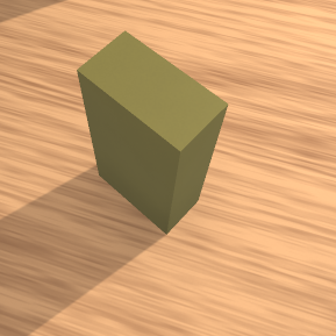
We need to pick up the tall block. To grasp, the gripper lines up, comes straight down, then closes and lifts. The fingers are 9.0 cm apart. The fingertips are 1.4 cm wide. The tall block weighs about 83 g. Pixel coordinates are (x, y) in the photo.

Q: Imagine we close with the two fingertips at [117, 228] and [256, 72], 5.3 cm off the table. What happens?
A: It's held firmly, and lifts cleanly.
